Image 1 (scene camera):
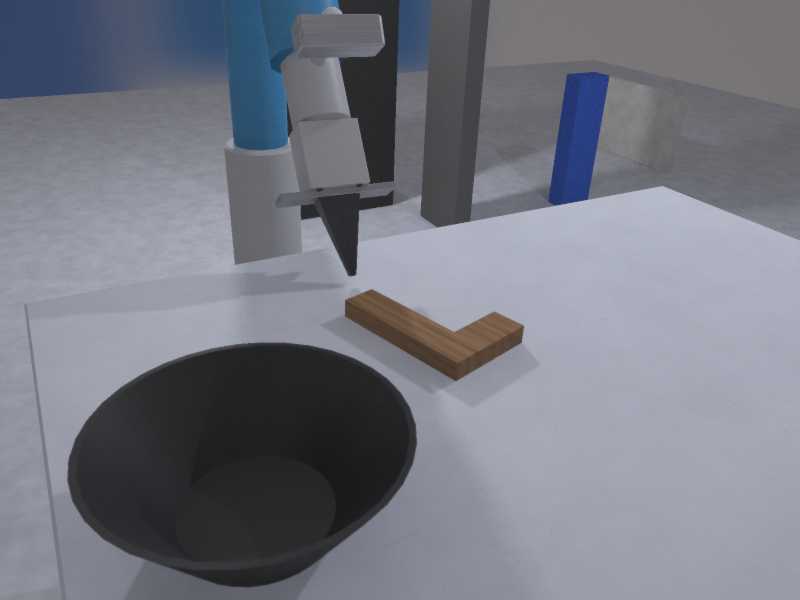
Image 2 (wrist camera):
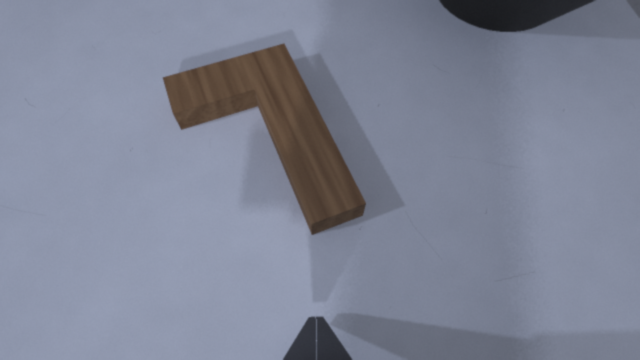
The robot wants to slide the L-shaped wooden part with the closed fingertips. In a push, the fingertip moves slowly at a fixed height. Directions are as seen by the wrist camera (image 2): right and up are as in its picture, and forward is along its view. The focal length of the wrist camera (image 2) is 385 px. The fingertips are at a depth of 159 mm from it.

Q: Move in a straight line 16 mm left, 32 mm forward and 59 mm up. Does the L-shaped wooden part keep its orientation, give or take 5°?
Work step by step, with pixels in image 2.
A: The push goes from (316, 320) to (284, 178).
In image 2, it goes mostly up.
The center of mass is at (271, 118).
The push's line passes through the center of mass.
Pushing up, through the center of mass, slides it with almost no turn.
Answer: Yes.

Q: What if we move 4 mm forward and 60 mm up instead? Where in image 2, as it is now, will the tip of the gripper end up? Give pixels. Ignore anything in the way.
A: (316, 176)

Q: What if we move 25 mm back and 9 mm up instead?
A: (315, 321)

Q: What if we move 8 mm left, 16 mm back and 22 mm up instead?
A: (294, 277)

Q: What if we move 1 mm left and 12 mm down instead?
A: (314, 349)
